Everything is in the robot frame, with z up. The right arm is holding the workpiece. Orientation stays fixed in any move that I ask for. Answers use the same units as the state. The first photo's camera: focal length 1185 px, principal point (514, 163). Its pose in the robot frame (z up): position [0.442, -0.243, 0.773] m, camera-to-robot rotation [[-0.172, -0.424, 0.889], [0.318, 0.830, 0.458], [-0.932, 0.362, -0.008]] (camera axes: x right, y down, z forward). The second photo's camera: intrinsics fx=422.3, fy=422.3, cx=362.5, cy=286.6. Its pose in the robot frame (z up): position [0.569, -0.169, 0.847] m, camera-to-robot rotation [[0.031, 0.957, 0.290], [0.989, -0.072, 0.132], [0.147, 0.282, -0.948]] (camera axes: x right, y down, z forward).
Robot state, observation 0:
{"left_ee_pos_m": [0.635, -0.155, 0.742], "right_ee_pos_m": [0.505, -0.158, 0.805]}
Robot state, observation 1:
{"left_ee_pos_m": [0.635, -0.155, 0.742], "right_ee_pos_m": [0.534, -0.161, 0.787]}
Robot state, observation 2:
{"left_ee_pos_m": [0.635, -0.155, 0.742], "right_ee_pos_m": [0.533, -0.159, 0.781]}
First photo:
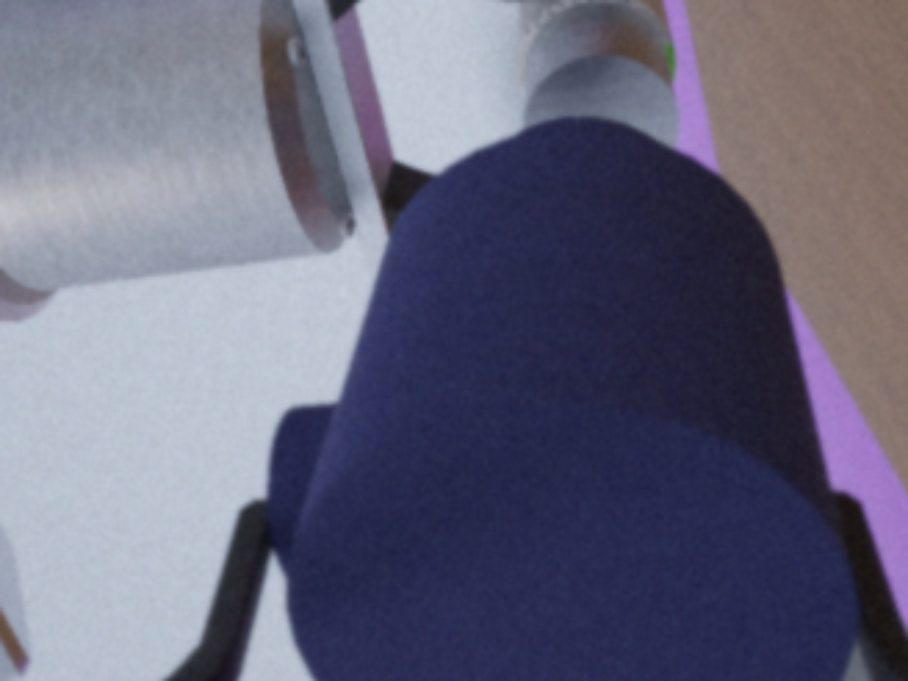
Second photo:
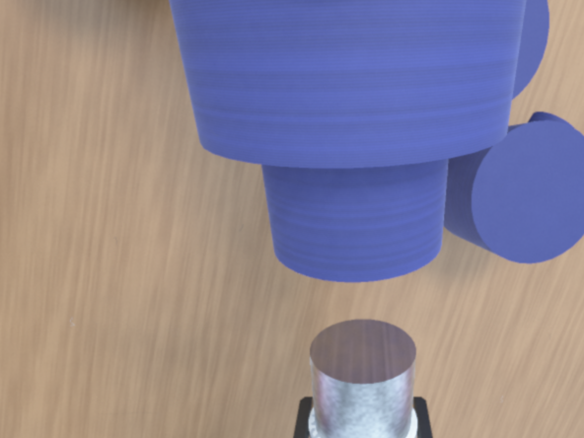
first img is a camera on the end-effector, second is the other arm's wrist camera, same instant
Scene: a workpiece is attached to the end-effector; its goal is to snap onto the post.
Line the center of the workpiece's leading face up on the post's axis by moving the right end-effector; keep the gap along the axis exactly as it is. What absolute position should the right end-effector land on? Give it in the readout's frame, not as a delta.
[0.532, -0.157, 0.778]
